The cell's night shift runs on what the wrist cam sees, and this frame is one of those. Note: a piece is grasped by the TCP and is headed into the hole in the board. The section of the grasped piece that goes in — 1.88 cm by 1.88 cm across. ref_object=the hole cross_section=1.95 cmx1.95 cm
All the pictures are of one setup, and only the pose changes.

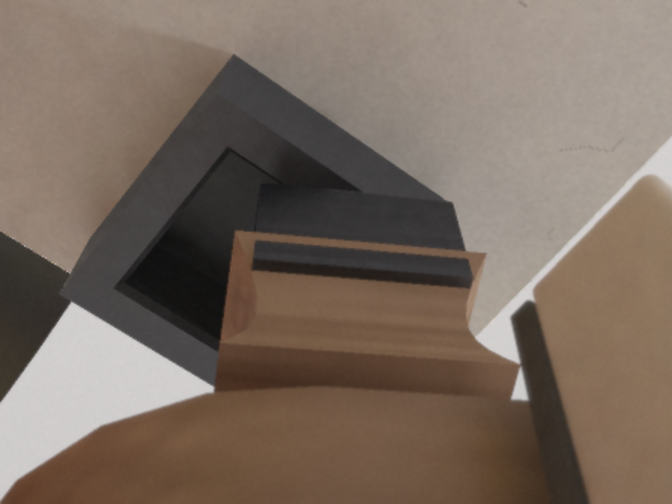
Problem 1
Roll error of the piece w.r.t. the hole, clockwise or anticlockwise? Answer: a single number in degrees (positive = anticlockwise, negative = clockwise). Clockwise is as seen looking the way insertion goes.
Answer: 28
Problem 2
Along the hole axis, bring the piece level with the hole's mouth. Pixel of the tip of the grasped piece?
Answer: [343, 258]
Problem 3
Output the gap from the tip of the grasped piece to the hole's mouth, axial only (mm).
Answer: 1.4 mm

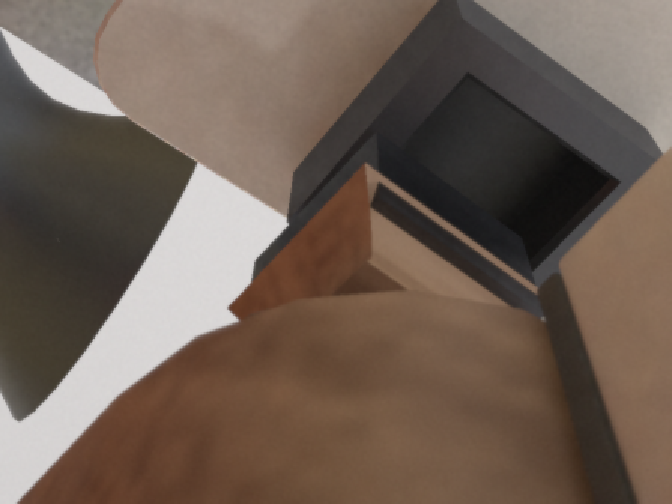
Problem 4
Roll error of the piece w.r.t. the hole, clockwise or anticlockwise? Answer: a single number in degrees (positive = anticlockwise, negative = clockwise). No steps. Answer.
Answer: -3
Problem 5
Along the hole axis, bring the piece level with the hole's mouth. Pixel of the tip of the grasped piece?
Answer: [386, 217]
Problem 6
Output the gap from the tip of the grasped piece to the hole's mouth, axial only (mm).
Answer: 4.2 mm

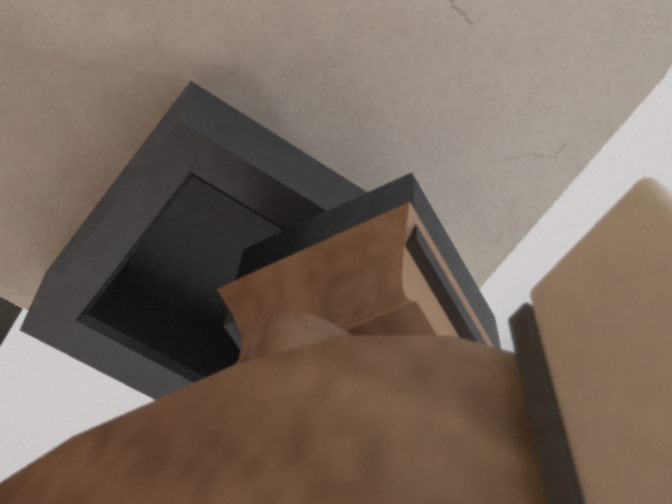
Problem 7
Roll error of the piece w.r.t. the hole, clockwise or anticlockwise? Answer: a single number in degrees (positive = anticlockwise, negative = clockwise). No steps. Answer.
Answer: -25
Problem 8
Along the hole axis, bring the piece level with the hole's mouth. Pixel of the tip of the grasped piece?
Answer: [367, 256]
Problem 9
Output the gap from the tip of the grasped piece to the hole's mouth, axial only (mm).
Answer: 3.5 mm
